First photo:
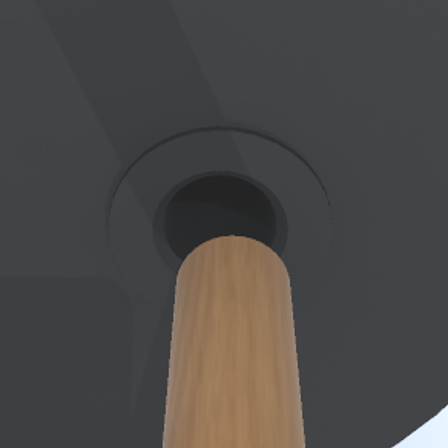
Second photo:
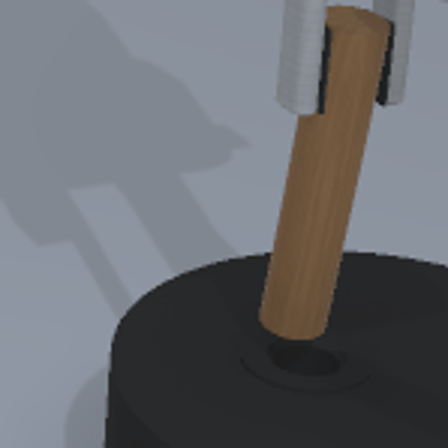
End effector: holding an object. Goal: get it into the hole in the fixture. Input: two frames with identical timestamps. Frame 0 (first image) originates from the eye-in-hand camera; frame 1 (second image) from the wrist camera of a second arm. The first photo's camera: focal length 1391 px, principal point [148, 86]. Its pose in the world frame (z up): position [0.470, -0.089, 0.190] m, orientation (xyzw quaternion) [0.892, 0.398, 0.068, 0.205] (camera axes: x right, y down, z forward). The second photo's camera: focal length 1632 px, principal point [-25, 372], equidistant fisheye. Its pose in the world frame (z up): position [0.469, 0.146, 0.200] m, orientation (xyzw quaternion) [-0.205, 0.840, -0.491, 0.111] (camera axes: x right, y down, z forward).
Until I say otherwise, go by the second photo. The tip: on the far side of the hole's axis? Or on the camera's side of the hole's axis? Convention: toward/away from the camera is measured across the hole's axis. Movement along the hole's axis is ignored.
far side
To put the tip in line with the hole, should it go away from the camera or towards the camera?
towards
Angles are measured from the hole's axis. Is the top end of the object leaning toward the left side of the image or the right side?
Right side
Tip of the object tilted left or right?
Left
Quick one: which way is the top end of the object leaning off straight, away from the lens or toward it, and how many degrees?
Toward the lens, 5°
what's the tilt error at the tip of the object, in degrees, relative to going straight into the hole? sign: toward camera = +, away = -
-5°
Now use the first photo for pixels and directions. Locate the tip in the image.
[233, 288]
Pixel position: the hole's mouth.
[220, 230]
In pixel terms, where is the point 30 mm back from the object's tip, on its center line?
[233, 417]
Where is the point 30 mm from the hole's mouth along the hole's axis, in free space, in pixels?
[221, 374]
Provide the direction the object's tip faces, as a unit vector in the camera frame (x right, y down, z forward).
[0.06, -0.31, 0.95]
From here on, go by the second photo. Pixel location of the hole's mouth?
[306, 355]
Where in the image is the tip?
[292, 320]
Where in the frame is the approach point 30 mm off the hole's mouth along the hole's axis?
[322, 225]
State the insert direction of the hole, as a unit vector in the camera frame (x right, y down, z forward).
[-0.02, 0.87, 0.49]
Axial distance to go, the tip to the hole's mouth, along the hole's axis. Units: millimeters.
6.3 mm
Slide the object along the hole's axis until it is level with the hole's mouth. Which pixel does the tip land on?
[289, 347]
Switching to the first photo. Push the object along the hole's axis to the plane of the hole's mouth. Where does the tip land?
[232, 260]
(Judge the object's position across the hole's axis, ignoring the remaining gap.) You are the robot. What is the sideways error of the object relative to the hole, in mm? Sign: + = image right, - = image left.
+1.5 mm
